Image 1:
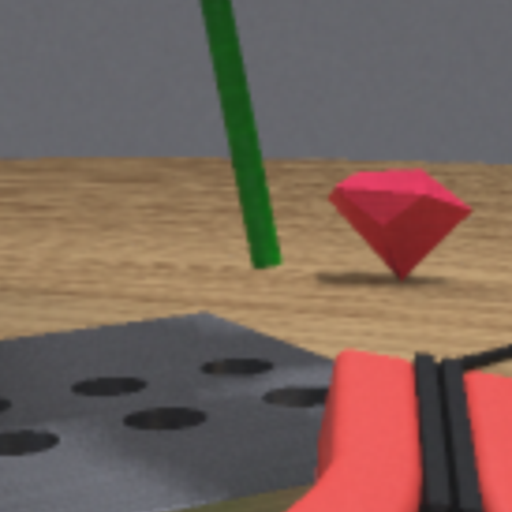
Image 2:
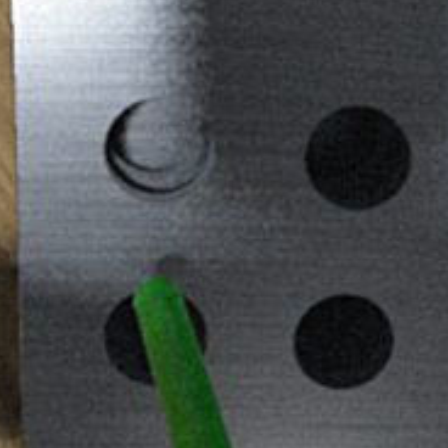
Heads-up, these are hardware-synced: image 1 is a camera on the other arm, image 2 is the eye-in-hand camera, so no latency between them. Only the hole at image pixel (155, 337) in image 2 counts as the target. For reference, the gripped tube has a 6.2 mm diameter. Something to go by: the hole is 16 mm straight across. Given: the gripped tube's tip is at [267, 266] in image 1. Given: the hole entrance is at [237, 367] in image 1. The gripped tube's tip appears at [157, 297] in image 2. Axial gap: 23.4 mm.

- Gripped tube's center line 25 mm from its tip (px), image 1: [243, 144]
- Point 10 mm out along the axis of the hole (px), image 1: [235, 321]
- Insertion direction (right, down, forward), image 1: [0.04, 0.96, 0.27]
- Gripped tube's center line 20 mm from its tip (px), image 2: [180, 374]
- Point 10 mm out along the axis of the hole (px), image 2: [158, 361]
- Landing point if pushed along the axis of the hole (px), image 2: [151, 249]
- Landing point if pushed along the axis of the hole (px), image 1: [271, 379]
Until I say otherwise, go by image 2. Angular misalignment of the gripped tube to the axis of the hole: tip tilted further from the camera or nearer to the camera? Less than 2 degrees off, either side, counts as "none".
Nearer
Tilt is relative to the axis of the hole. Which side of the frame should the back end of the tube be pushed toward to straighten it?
Left
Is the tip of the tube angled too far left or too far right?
Too far left
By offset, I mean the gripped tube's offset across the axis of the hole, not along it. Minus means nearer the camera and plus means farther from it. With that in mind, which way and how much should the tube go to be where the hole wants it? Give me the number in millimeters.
+14.1 mm
